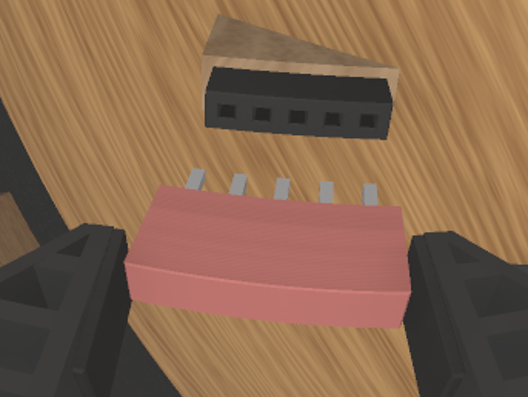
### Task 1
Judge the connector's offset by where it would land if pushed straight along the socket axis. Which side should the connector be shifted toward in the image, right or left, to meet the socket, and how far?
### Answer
Right, 2.2 mm

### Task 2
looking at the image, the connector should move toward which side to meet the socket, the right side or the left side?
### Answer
the right side

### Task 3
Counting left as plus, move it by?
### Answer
-2.2 mm

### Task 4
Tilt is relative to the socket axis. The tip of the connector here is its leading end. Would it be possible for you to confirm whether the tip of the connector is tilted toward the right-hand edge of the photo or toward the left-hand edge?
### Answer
It is tilted toward the right-hand edge.

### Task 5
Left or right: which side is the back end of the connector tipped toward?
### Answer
Left

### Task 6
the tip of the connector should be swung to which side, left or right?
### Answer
left

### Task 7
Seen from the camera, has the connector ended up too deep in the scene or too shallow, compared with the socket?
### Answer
Too shallow

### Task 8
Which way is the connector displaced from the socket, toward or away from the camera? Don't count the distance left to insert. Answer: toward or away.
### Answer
toward
